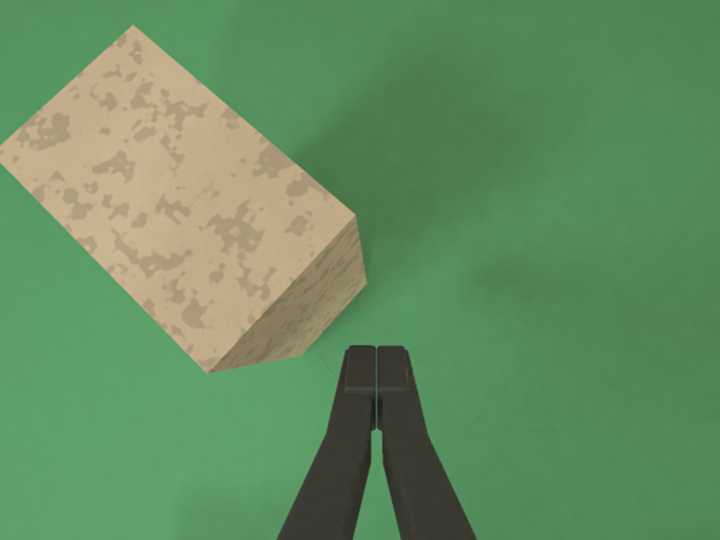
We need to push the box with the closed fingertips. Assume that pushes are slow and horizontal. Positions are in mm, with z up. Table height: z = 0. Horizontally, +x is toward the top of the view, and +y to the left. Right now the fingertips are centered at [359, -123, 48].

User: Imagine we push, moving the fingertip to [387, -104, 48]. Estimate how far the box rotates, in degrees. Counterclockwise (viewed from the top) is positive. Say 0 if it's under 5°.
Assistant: 9

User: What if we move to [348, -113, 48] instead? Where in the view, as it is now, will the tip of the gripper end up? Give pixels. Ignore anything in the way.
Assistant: [337, 409]
